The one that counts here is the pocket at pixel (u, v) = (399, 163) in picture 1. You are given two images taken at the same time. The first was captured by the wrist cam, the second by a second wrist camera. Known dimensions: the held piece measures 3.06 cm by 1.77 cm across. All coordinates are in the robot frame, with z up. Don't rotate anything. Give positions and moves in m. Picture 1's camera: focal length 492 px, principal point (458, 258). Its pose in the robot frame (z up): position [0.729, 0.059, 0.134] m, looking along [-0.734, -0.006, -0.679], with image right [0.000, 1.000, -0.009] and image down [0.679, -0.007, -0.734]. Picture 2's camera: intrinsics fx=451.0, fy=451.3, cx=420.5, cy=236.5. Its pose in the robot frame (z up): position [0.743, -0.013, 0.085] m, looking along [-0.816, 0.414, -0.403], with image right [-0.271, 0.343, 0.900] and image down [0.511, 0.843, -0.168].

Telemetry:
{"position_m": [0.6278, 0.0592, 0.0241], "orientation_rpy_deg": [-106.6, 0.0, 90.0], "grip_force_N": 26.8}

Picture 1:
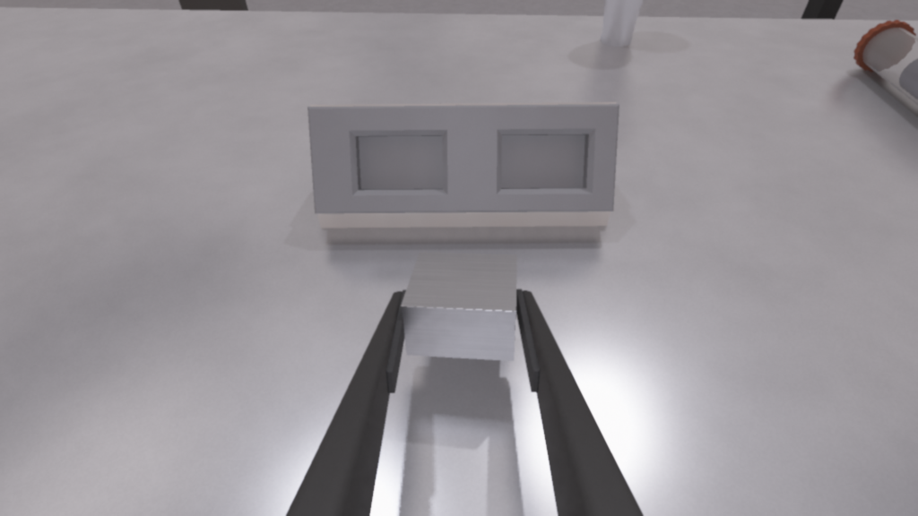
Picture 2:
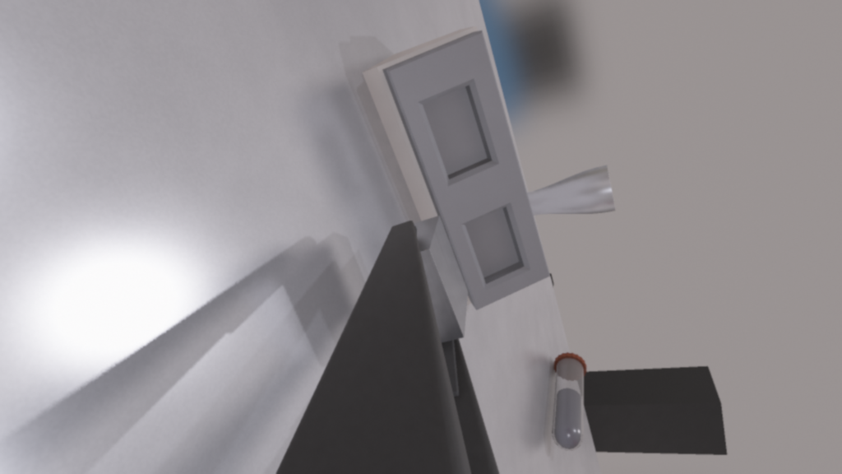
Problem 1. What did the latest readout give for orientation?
[-106.6, 0.0, 90.0]
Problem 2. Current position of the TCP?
[0.6278, 0.0592, 0.0241]
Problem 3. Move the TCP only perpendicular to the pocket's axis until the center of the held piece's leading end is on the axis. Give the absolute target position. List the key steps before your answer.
Now at [0.6278, 0.0592, 0.0241]
Move by [-0.0183, -0.0265, 0.0304]
x: 0.6278 - 0.0183 = 0.6095
y: 0.0592 - 0.0265 = 0.0327
z: 0.0241 + 0.0304 = 0.0545
So: [0.6095, 0.0327, 0.0545]
